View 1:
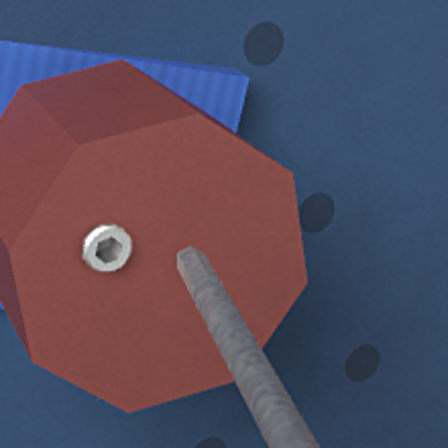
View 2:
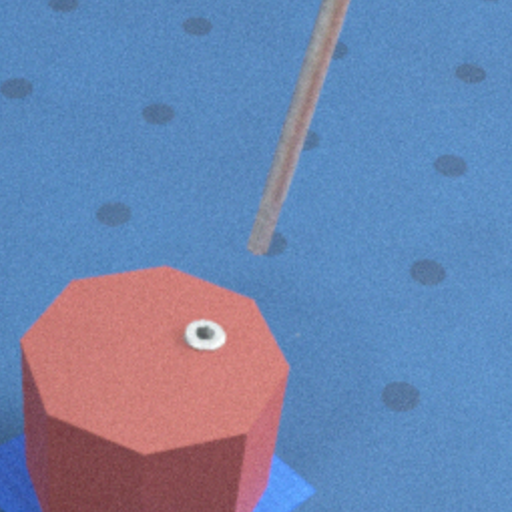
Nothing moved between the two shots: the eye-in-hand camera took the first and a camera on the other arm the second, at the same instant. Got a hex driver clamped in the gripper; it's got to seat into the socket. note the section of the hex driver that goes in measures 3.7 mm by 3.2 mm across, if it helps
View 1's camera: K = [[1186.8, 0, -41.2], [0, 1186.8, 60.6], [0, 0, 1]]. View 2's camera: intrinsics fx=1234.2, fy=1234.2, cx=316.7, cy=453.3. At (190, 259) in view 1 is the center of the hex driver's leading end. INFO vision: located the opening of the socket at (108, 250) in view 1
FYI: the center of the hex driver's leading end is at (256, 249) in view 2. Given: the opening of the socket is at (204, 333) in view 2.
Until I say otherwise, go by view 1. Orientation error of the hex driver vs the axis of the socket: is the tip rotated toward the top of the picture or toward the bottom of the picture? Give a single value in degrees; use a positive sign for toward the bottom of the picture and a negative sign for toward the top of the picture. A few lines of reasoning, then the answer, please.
Tip at (190, 259)
30 mm back along its center line: (250, 368)
If it were straight, that would be at (307, 382)
The difference has a component of 16.1 px toward the top of the picture
At about 9.57 px/mm, that's 16.1 / 9.57 = 1.7 mm
Its rear end leans asin(1.7 / 30) = 3° that way, so its tip points toward the bottom of the picture
=> 3

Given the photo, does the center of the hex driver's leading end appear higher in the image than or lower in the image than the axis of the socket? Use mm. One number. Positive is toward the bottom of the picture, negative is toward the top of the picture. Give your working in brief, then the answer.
Tip at (190, 259), socket at (108, 250)
Gap along the axis ≈ 25.4 mm
Pushed straight in, it lands at (122, 188)
Its miss has a component of 61.1 px toward the top of the picture
Scale that way ≈ 6.68 px/mm
Offset = 61.1 / 6.68 = 9.1 mm
=> -9.1

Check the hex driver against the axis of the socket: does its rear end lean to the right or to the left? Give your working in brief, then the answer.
Tip at (190, 259)
30 mm back along its center line: (250, 368)
If it were straight, that would be at (307, 382)
The difference has a component of 55.7 px to the left
At about 9.84 px/mm, that's 55.7 / 9.84 = 5.7 mm
Its rear end leans asin(5.7 / 30) = 11° that way, so its tip points to the right
=> left

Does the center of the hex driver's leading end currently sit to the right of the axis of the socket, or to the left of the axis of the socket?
right

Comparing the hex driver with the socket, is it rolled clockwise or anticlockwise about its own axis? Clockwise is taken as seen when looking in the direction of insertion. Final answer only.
anticlockwise

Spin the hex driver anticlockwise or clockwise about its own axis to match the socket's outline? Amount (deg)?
10° clockwise
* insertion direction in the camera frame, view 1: [-0.19, -0.23, 0.95]
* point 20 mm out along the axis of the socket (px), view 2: (214, 245)
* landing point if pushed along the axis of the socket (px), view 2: (240, 362)

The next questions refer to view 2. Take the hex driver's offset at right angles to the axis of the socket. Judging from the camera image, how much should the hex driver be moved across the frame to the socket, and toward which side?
6.9 mm toward the left

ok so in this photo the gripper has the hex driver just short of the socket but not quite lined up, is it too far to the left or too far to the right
too far to the right
